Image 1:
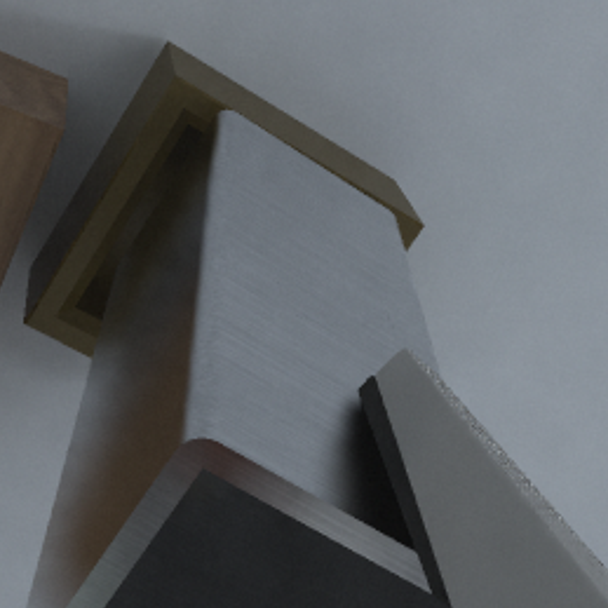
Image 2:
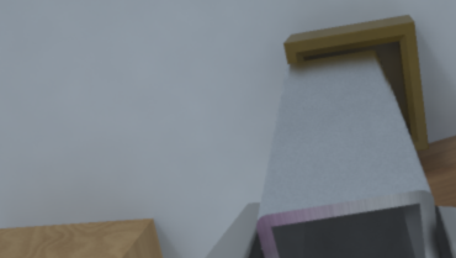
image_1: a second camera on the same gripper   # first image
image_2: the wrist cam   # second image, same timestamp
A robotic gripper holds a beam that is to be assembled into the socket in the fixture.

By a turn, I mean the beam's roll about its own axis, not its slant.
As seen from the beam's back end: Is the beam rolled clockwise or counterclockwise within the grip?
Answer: Counterclockwise

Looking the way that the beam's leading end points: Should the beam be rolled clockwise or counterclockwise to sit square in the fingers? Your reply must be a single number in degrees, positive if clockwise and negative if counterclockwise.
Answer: 10
